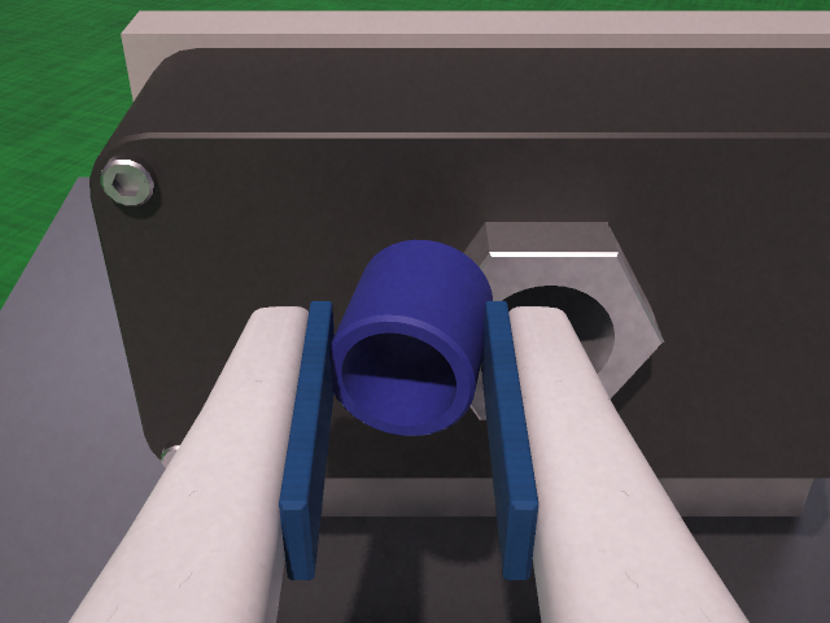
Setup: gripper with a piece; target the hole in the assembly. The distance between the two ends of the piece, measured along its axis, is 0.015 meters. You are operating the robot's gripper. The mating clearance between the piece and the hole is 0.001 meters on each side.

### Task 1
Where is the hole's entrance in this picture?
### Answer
[544, 343]

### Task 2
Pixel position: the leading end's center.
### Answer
[425, 298]

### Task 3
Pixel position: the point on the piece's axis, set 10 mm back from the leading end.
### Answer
[408, 351]

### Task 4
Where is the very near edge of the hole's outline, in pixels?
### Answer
[540, 286]

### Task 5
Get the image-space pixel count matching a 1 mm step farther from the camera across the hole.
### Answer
6.4

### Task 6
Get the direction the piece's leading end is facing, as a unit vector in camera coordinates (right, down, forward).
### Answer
[0.20, -0.56, 0.80]

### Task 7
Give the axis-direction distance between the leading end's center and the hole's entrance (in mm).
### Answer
5.3 mm

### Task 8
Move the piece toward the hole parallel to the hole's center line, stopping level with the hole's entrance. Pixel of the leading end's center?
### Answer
[425, 273]

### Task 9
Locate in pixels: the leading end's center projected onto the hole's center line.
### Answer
[550, 370]

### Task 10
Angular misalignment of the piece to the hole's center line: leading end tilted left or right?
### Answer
right

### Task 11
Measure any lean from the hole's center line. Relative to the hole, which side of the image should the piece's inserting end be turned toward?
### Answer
Left

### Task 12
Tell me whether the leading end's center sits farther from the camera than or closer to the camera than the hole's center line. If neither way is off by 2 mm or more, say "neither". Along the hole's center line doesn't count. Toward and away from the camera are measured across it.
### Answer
closer

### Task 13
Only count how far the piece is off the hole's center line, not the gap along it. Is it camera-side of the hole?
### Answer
Yes.

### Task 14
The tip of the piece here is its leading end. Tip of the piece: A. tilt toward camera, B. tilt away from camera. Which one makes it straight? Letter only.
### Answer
A

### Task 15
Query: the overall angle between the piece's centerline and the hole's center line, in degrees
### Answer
11°
